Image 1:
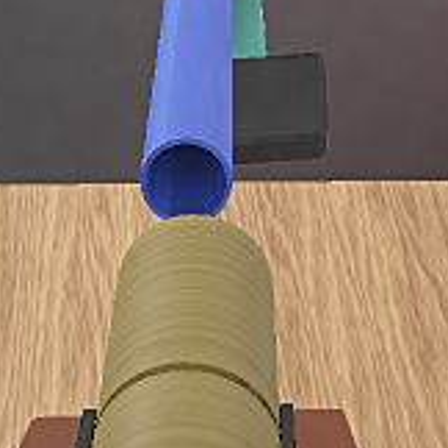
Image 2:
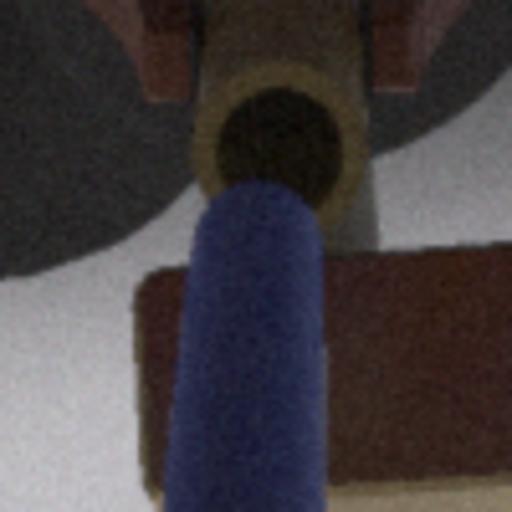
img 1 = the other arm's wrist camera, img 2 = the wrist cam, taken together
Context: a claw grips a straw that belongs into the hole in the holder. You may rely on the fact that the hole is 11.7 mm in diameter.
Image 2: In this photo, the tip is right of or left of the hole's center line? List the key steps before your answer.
Tip at (256, 249), hole at (279, 155)
Gap along the axis ≈ 28.9 mm
Pushed straight in, it lands at (261, 156)
Its miss has a component of 18.5 px left
Scale that way ≈ 11.06 px/mm
Offset = 18.5 / 11.06 = 1.7 mm
So: left
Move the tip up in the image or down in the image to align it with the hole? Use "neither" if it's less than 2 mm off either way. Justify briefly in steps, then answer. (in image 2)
Tip at (256, 249), hole at (279, 155)
Gap along the axis ≈ 28.9 mm
Pushed straight in, it lands at (261, 156)
Its miss has a component of 1.5 px down in the image
Scale that way ≈ 11.46 px/mm
Offset = 1.5 / 11.46 = 0.1 mm
So: neither
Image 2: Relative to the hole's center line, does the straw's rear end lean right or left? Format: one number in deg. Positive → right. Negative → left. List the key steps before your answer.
Tip at (256, 249)
50 mm back along its center line: (246, 463)
If it were straight, that would be at (246, 463)
The difference has a component of 0.0 px left
At about 14.77 px/mm, that's 0.0 / 14.77 = 0.0 mm
Its rear end leans asin(0.0 / 50) = 0° that way
So: 0
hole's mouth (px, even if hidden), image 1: (195, 289)
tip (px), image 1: (186, 183)
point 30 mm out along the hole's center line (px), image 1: (200, 179)
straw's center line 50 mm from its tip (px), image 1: (195, 53)
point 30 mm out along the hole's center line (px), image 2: (276, 251)
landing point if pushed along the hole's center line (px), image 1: (178, 289)
